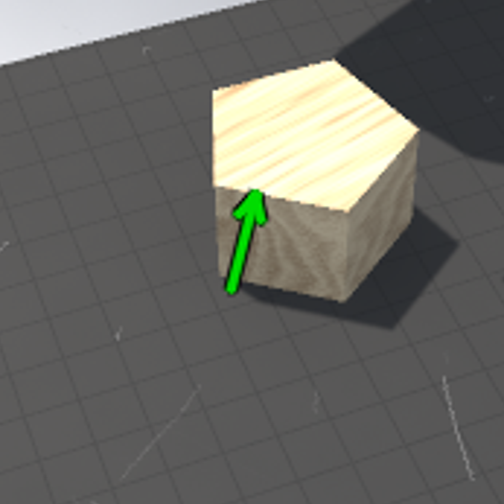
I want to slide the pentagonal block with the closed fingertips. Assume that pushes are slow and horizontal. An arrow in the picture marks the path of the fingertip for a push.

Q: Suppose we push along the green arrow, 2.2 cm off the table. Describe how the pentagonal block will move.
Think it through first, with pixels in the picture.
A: The push goes from [231, 289] to [255, 195].
In the picture, it goes mostly up.
The center of mass is at [305, 180]. Projected to the push's height, it's at [305, 162].
The push's line passes left of the center of mass.
Pushing up, left of the center of mass, turns it clockwise.
Answer: It slides, and turns clockwise by about 20° (seen from above).
